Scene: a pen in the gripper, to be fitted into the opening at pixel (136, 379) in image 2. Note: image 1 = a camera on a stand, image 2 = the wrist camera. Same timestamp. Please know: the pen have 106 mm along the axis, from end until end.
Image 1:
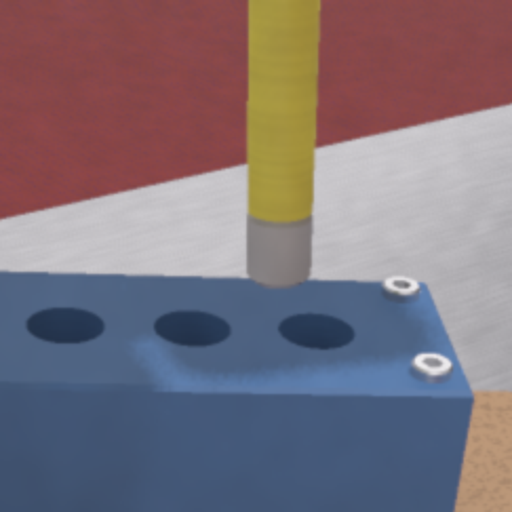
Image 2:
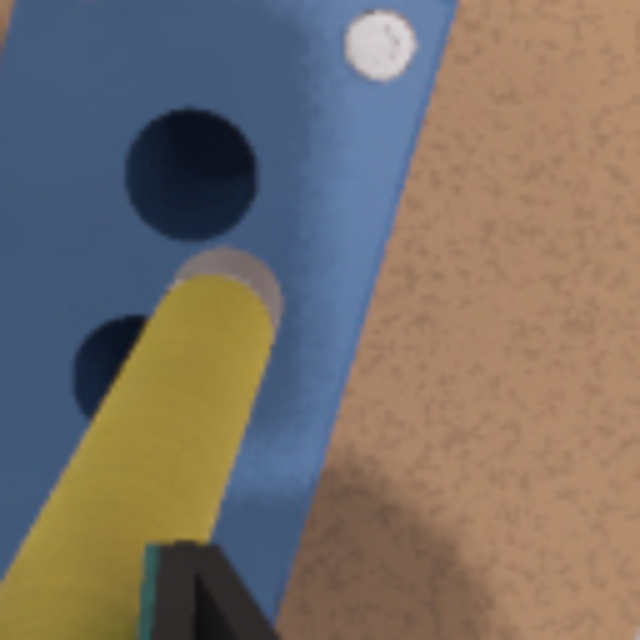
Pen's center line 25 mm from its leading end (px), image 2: (189, 385)
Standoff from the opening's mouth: 0.0115 m
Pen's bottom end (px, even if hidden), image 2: (226, 300)
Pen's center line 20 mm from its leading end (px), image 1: (281, 144)
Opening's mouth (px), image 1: (192, 328)

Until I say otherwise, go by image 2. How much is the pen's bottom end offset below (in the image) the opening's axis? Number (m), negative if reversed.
-0.0095
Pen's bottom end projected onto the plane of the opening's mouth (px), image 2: (234, 275)

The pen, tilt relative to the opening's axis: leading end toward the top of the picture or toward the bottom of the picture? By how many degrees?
3 degrees up

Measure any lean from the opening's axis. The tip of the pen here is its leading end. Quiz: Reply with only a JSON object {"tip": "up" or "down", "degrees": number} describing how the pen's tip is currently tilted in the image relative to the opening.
{"tip": "up", "degrees": 3}
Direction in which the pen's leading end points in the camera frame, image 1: [-0.01, 0.85, 0.53]
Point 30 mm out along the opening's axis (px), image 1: (204, 137)
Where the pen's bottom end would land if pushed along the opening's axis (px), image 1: (272, 348)
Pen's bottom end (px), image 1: (278, 278)

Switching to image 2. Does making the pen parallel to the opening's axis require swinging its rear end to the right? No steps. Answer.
Yes

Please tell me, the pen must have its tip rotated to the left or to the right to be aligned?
To the left.

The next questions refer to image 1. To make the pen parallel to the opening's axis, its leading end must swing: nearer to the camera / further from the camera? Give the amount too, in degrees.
1 degree further
